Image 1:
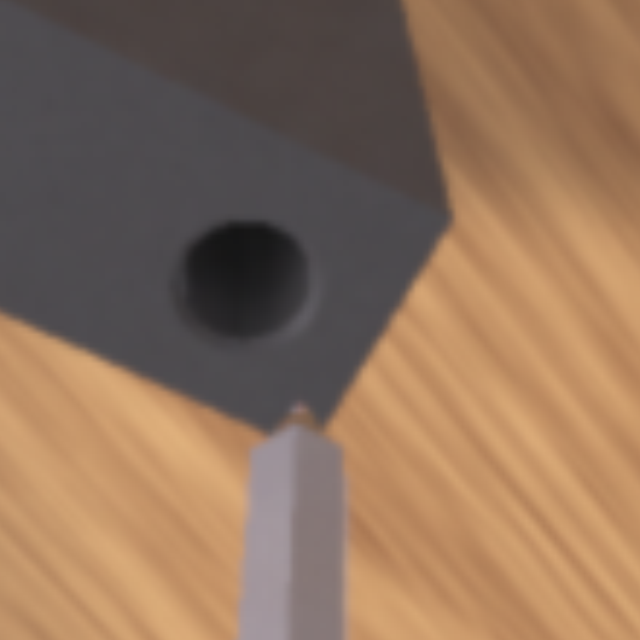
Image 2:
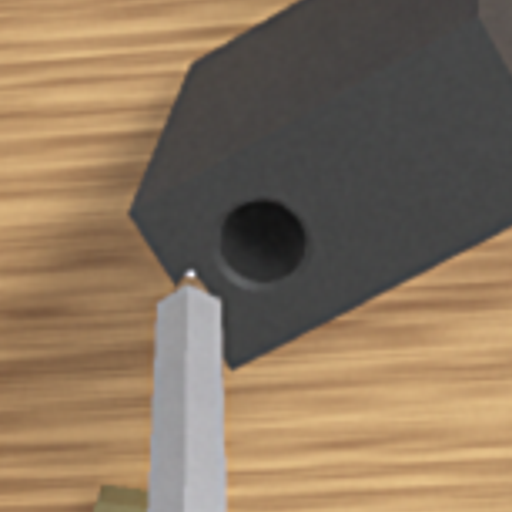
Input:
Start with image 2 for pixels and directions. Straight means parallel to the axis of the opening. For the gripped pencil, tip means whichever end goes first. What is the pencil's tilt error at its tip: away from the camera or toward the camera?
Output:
The tip is off by 2° away from the camera.

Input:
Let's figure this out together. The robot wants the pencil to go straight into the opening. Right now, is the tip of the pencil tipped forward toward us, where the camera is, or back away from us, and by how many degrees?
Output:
Back away from us, 2 degrees.

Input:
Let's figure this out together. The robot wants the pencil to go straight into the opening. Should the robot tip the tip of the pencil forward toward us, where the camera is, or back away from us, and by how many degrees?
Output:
Forward toward us, 2 degrees.

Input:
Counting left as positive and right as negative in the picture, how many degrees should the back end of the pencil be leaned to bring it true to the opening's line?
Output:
7°

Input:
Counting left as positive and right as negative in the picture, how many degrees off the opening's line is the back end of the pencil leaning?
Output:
-7°

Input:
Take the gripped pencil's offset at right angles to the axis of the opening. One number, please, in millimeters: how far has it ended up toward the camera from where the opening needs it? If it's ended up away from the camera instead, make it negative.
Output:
-2.1 mm

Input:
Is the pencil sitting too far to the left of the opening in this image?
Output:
Yes

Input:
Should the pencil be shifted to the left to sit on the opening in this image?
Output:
No

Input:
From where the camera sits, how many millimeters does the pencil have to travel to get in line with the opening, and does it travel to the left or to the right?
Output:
7.0 mm, to the right
